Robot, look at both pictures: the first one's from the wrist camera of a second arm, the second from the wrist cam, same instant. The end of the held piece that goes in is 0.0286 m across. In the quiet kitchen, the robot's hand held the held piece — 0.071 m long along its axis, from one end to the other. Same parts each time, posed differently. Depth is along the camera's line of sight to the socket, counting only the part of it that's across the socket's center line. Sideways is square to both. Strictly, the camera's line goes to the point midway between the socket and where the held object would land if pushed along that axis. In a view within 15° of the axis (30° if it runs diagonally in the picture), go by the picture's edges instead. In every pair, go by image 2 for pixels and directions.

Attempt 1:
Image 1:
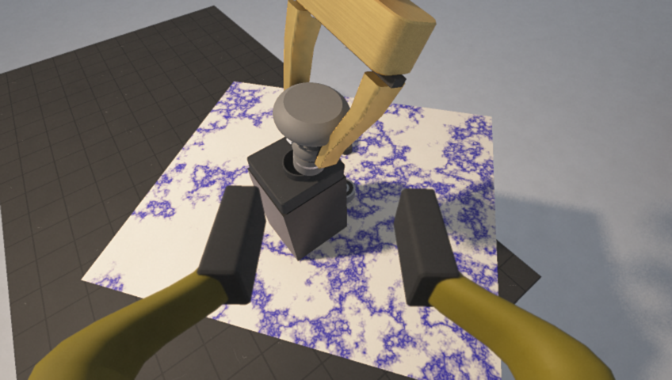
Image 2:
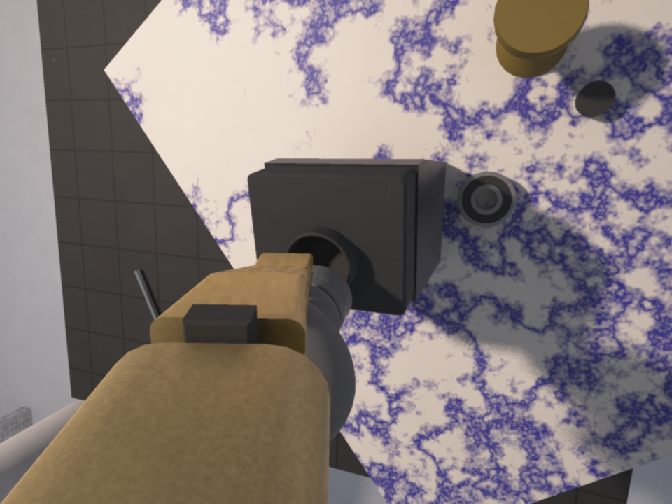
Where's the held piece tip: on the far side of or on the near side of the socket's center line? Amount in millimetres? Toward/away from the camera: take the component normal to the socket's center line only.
5.2 mm to the far side

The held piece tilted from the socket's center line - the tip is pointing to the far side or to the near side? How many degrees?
5 degrees to the far side

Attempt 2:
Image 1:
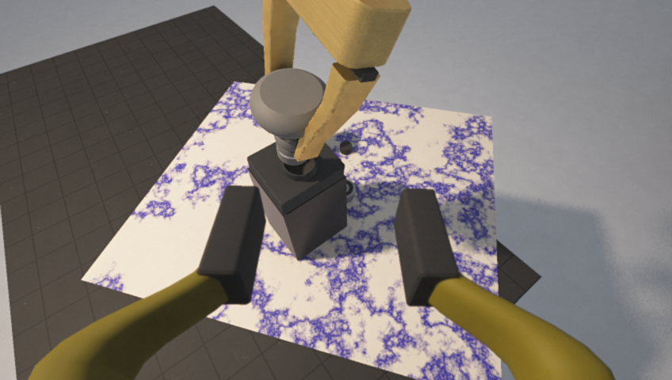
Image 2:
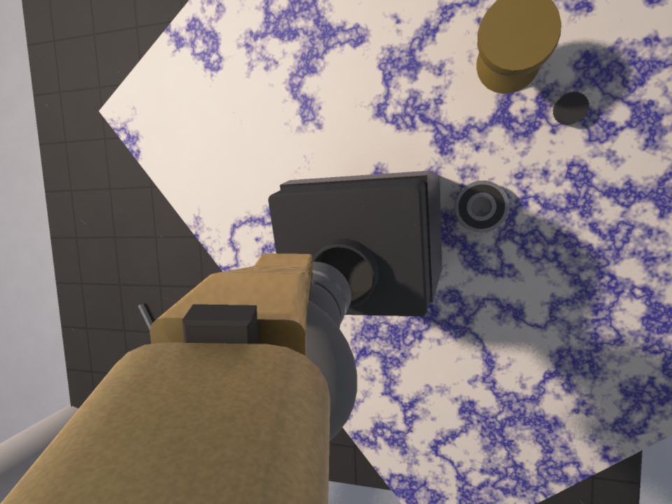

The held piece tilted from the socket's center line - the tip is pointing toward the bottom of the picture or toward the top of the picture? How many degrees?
1 degree up

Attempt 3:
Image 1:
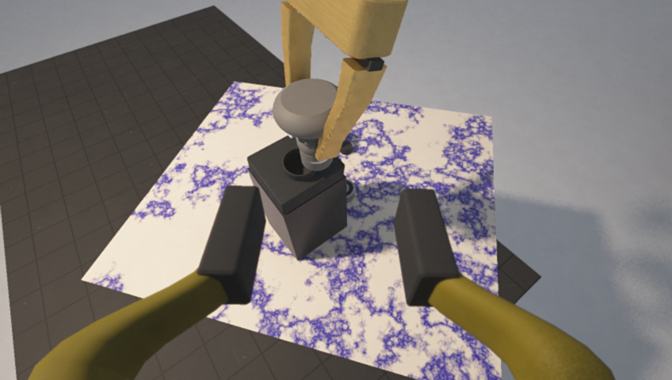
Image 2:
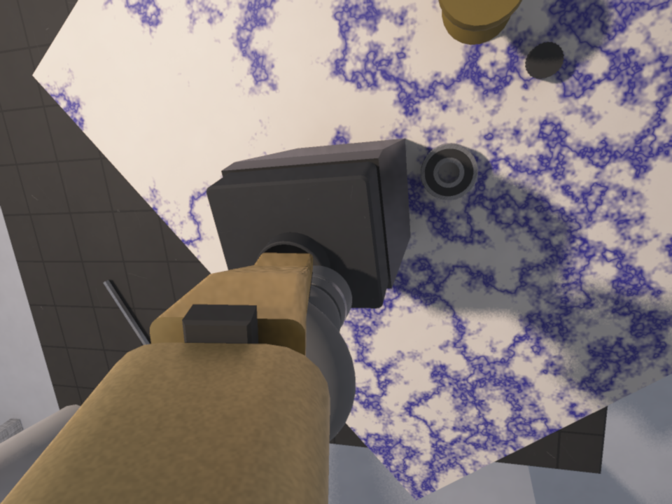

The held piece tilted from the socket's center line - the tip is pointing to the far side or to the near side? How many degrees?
7 degrees to the far side

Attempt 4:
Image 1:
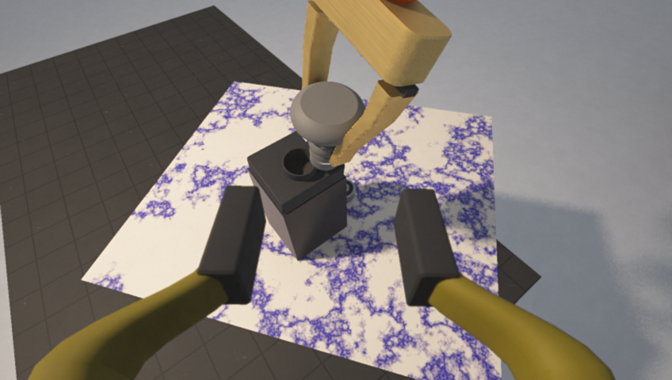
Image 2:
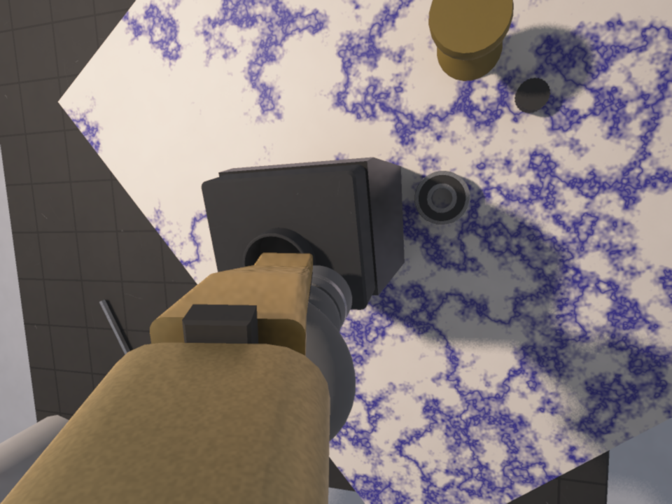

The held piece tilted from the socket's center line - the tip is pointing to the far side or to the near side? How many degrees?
0 degrees
